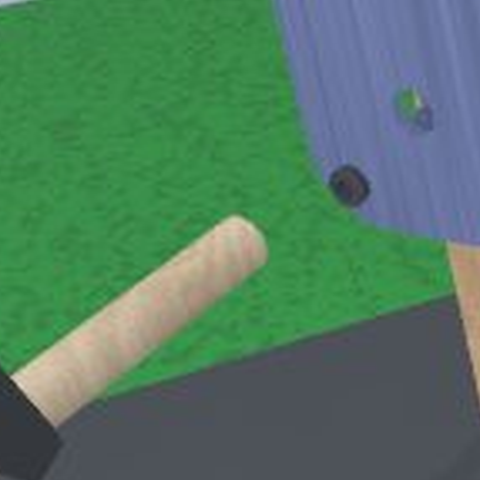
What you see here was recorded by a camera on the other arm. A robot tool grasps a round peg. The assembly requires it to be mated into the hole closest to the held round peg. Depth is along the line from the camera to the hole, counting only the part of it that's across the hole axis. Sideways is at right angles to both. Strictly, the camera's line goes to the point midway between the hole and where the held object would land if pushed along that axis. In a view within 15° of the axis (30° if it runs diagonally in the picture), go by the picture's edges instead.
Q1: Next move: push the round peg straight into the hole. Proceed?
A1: Yes. It's lined up and straight, so guide it straight in.
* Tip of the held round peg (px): (246, 240)
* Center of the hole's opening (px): (412, 113)
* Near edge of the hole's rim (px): (427, 102)
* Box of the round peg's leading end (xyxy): [224, 214, 269, 265]
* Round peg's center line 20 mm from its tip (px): (80, 366)
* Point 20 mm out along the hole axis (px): (287, 208)
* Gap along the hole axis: 25.8 mm
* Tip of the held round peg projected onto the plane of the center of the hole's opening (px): (412, 114)
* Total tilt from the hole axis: 0.2°
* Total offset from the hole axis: 0.1 mm
